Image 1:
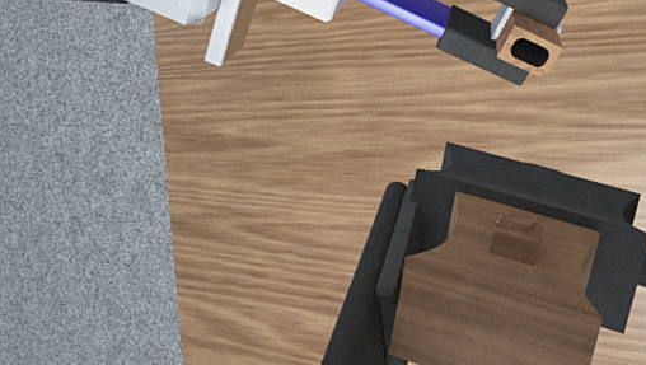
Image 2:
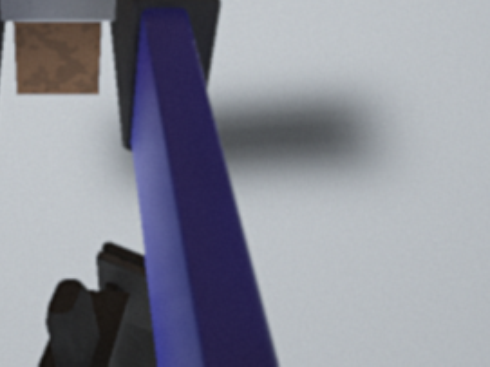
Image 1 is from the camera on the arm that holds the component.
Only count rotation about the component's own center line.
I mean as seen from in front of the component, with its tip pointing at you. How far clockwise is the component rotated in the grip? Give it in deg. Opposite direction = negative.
-12
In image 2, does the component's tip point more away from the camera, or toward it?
toward
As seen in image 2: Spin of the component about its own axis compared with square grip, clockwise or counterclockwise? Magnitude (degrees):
counterclockwise, 12°
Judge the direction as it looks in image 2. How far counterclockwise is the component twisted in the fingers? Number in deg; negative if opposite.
12
